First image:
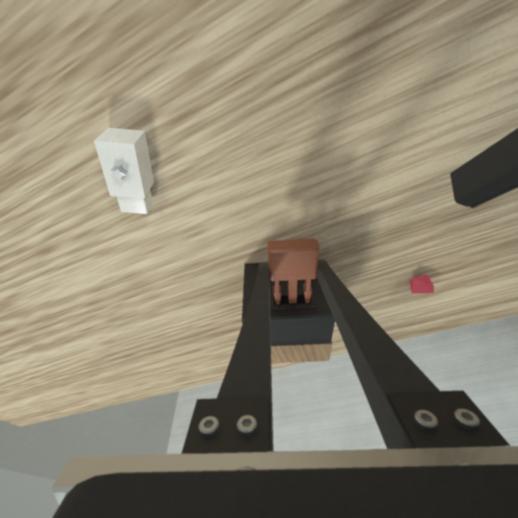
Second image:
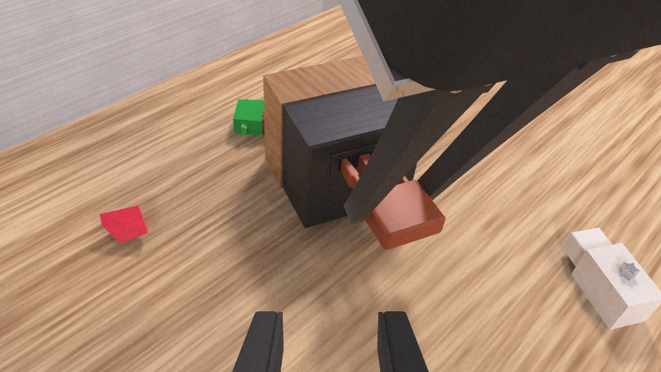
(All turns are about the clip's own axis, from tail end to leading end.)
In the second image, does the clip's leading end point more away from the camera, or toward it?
away
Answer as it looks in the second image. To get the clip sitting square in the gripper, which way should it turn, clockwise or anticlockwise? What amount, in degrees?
0°
